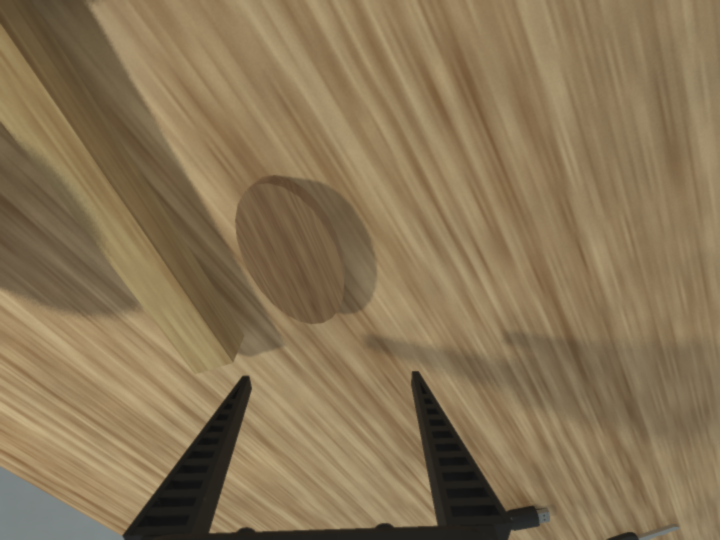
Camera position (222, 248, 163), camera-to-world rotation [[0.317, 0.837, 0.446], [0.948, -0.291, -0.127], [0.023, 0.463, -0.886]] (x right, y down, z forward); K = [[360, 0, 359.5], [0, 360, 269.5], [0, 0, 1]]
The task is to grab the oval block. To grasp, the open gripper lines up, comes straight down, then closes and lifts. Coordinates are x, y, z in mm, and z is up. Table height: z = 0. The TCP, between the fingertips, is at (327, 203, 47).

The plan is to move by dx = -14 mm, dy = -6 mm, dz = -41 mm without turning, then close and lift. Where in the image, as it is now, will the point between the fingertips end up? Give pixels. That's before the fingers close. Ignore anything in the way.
(315, 305)

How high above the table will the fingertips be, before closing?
6 mm

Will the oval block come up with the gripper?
No

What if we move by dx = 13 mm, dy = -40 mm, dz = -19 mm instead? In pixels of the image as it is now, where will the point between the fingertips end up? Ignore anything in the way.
(268, 390)

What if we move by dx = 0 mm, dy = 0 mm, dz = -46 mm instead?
(335, 317)

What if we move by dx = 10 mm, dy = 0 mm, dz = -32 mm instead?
(341, 349)

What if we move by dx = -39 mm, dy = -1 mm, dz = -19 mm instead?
(299, 283)

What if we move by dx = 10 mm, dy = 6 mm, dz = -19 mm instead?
(350, 362)

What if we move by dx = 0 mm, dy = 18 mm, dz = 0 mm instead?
(371, 369)

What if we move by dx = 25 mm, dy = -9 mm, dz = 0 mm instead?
(332, 423)

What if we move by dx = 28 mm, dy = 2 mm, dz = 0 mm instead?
(355, 420)
